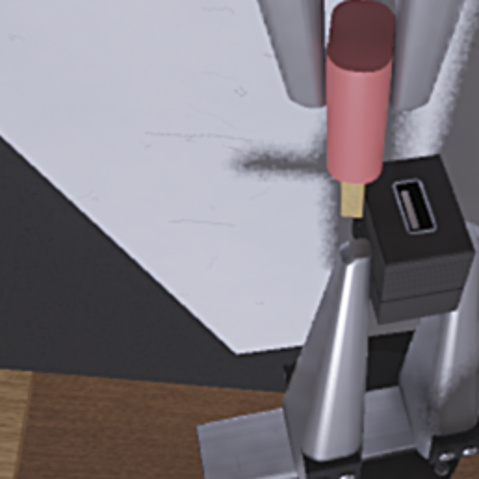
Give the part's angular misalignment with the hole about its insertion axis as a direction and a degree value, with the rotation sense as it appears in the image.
clockwise 17 deg
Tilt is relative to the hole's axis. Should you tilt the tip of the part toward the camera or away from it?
toward
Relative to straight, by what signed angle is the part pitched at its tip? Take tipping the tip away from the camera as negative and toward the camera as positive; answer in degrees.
-3°
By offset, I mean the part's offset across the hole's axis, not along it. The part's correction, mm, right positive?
12.6 mm
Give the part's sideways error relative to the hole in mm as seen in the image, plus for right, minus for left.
-12.6 mm
